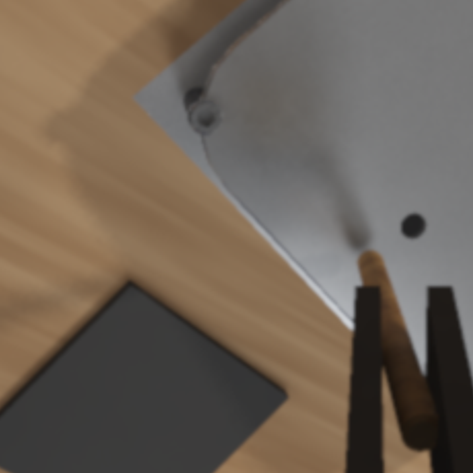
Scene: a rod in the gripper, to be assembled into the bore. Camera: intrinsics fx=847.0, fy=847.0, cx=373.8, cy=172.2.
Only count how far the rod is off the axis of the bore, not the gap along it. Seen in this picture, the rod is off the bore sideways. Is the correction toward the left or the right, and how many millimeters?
Toward the right, 8.9 mm

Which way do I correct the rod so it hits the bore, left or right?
right

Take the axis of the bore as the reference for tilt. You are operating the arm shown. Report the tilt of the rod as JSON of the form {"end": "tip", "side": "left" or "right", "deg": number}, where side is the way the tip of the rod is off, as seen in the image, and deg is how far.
{"end": "tip", "side": "right", "deg": 9.9}

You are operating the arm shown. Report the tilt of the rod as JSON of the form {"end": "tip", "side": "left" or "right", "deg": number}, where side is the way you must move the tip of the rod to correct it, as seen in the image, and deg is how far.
{"end": "tip", "side": "left", "deg": 9.9}

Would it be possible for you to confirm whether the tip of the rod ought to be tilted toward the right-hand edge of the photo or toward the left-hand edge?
It ought to be tilted toward the left-hand edge.

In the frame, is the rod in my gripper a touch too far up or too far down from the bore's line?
down
